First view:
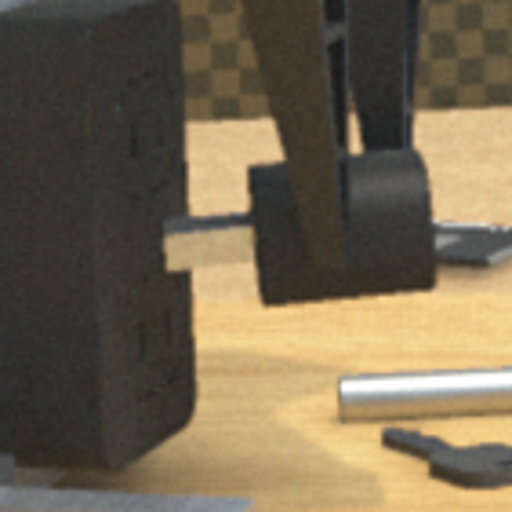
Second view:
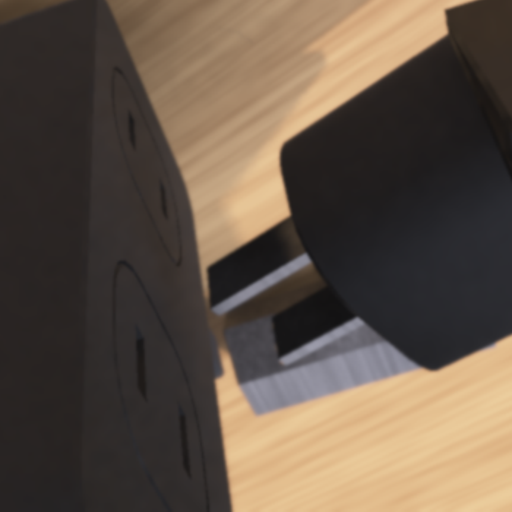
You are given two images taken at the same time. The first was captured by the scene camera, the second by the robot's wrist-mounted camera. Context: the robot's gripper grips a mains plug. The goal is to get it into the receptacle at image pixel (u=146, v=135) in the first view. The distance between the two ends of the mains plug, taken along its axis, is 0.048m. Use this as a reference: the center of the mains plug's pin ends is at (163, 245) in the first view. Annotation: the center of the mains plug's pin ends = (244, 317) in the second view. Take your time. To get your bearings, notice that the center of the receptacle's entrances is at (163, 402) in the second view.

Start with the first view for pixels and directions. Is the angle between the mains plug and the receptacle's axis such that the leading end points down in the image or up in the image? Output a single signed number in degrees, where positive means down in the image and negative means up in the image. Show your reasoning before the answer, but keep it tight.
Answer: Leading end at (163, 245)
30 mm back along its center line: (330, 228)
If it were straight, that would be at (321, 250)
The difference has a component of 21.8 px up in the image
At about 5.69 px/mm, that's 21.8 / 5.69 = 3.8 mm
Its back end leans asin(3.8 / 30) = 7° that way, so its leading end points down in the image
Answer: 7

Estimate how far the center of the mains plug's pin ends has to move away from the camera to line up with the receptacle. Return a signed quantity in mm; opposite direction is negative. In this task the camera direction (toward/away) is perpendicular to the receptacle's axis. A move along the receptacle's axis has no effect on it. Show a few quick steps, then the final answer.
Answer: The first view: leading end at (163, 245), receptacle at (146, 135)
The second view: leading end at (244, 317), receptacle at (163, 402)
Let g be the gap along the axis, d the offset away from the first view's camera, and s the offset downward in the first view
s ≈ 19.5 mm
In the first view it looks 3.4 mm out along the axis: 0.92 g + 0.38 d - 0.01 s = 3.4
In the second view it looks -6.9 mm across the axis (down is positive): -0.74 d - 0.67 s = -6.9
Solving: g = 7.3 mm, d = -8.3 mm
Answer: 8.3

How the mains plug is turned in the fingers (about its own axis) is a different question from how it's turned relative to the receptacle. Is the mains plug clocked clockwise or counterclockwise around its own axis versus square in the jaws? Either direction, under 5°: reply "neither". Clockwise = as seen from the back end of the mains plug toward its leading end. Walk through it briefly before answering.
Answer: Across its leading end, its midline runs from (161, 227) to (165, 262)
Square in the fingers, that would run from (161, 227) to (165, 262)
So it's rolled about 0°
Answer: neither

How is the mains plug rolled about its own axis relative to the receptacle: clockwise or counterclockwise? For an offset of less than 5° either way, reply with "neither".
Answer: neither

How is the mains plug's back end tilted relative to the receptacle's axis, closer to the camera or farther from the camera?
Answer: Farther

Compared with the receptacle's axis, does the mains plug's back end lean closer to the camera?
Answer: No
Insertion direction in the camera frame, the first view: [-0.94, -0.04, 0.34]
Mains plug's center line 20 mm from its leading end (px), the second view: (384, 237)
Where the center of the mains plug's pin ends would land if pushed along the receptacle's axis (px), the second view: (187, 333)
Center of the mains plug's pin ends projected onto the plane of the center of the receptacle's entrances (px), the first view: (125, 243)
